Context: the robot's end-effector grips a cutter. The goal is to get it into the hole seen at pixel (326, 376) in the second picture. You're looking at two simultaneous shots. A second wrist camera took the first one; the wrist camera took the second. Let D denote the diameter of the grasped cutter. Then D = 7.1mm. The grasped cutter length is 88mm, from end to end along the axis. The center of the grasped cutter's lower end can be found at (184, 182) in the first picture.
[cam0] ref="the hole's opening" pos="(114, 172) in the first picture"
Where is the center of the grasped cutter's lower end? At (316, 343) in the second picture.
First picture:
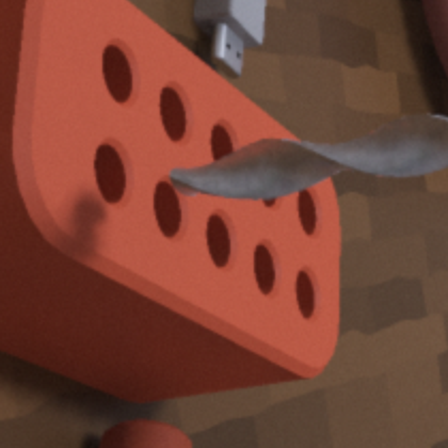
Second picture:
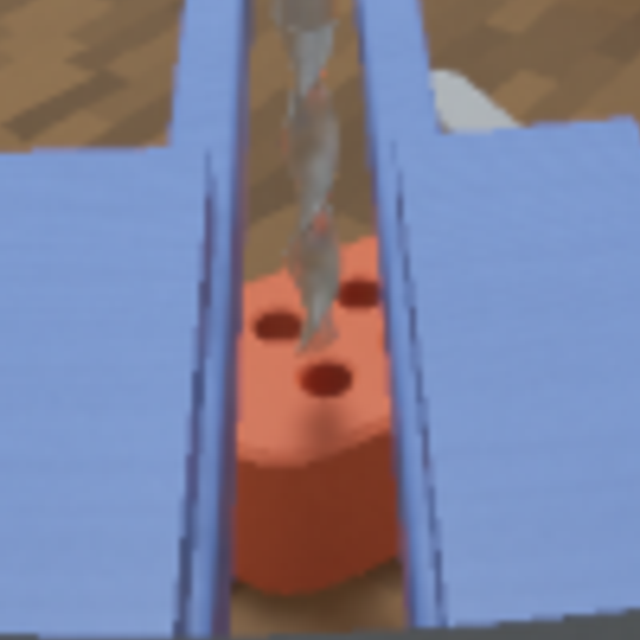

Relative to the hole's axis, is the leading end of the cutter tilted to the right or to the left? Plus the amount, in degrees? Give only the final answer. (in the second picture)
1° left

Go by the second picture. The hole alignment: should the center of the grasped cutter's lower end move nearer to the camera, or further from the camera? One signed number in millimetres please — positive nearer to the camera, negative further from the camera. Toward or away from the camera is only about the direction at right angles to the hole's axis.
-5.5

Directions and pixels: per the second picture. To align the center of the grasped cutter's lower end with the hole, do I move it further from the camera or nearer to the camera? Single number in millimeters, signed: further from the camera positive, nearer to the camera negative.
5.5

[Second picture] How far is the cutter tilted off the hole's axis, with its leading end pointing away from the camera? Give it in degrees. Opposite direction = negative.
-1

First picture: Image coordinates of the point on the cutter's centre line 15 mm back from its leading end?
(306, 162)

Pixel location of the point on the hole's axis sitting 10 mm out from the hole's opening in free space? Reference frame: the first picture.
(192, 160)

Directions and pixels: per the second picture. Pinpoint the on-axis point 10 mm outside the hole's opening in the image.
(323, 322)

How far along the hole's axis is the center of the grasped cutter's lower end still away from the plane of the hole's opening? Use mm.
11.2 mm

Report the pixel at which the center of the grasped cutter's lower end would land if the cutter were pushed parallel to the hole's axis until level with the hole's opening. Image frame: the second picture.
(319, 404)

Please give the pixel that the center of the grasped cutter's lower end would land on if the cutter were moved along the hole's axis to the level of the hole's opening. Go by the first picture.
(95, 196)
